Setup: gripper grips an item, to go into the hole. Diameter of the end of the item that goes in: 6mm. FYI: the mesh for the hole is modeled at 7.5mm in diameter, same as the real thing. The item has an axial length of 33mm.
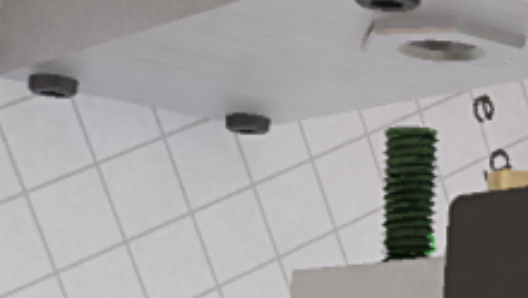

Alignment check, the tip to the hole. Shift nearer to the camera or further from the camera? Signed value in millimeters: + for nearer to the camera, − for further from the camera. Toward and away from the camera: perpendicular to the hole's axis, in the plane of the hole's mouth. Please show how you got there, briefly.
Tip at [411, 130], hole at [441, 51]
Gap along the axis ≈ 7.4 mm
Pushed straight in, it lands at [416, 61]
Its miss has a component of 11.9 px further from the camera
Scale that way ≈ 2.17 px/mm
Offset = 11.9 / 2.17 = 5.5 mm
Answer: 5.5
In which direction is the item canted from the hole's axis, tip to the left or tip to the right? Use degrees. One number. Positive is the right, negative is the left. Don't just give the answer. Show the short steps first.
Tip at [411, 130]
10 mm back along its center line: [408, 224]
If it were straight, that would be at [404, 223]
The difference has a component of 3.6 px to the right
At about 9.4 px/mm, that's 3.6 / 9.4 = 0.4 mm
Its rear end leans asin(0.4 / 10) = 2° that way, so its tip points to the left
Answer: -2
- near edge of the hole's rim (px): [442, 42]
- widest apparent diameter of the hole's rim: 73 px
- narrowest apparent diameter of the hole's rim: 17 px
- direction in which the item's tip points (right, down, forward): [0.03, -1.00, 0.00]
